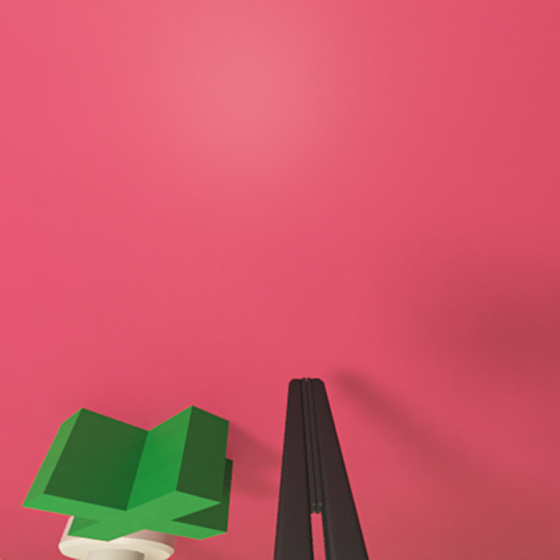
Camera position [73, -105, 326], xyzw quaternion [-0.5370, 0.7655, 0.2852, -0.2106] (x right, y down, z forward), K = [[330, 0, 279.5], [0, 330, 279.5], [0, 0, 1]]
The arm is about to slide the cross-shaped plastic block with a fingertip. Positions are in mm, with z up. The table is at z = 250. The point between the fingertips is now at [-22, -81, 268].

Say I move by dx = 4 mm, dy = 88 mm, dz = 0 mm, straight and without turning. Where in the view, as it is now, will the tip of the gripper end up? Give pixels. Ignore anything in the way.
[77, 424]

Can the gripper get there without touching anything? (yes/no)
yes
